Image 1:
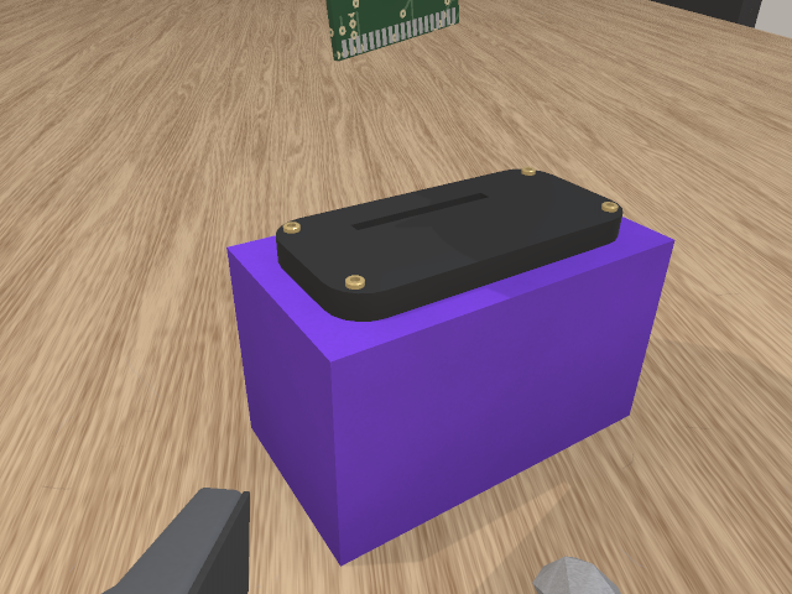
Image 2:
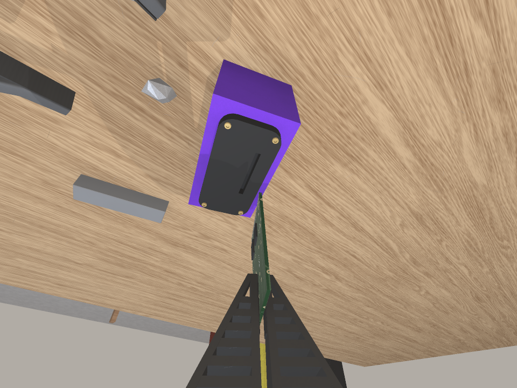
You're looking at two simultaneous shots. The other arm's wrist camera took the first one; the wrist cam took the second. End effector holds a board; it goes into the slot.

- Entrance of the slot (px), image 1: (423, 210)
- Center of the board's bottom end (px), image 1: (400, 40)
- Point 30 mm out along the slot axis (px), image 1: (427, 95)
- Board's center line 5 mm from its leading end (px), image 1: (399, 17)
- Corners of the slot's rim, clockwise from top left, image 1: (350, 225), (481, 192), (489, 197), (357, 230)
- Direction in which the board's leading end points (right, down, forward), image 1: [0.08, 0.83, 0.55]
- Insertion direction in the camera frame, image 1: [-0.01, 0.86, 0.52]
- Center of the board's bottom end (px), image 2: (256, 217)
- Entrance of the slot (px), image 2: (248, 175)
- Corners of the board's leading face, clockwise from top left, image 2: (258, 192), (261, 192), (253, 238), (251, 238)
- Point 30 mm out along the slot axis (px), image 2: (247, 205)
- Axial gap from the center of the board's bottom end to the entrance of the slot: 42 mm
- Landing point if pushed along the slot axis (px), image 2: (256, 171)
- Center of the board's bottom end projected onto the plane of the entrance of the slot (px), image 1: (398, 208)
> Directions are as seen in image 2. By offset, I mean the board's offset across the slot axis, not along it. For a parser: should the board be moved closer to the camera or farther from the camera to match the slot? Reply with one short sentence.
It should be moved farther from the camera.
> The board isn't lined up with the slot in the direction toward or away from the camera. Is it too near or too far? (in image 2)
Too near
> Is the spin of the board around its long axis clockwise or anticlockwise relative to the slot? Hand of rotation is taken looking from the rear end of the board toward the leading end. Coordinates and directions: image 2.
Anticlockwise
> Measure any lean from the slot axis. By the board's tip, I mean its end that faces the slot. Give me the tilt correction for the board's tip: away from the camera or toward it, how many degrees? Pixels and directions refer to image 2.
Toward the camera, 5°
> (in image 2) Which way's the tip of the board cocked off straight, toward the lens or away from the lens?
Away
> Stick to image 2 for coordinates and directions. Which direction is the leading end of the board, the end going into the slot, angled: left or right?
left
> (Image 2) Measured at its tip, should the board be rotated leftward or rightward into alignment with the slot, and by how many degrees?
Rightward, 3°
